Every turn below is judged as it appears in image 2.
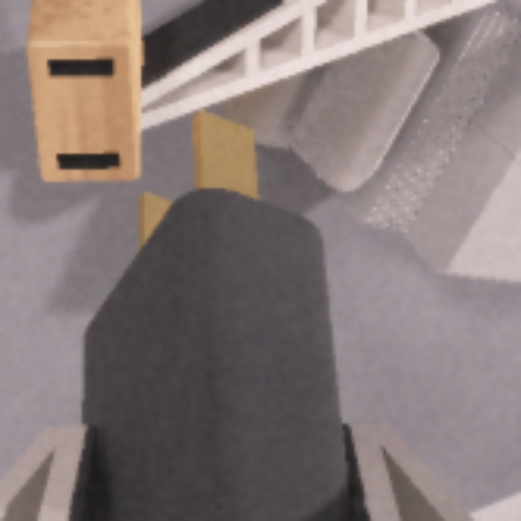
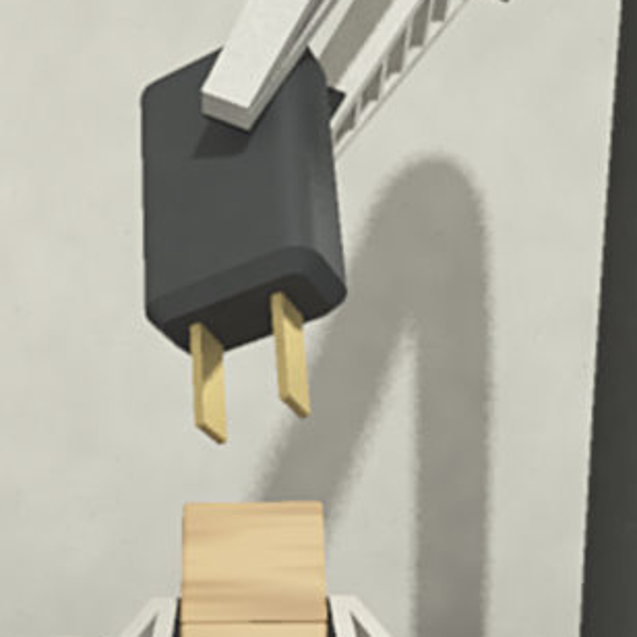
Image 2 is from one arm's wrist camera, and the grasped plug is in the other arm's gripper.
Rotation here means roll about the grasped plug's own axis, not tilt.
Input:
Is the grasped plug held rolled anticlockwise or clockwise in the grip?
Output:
anticlockwise
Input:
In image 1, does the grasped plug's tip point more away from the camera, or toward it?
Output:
away
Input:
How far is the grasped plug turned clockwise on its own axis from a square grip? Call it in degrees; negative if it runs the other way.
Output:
-28.5
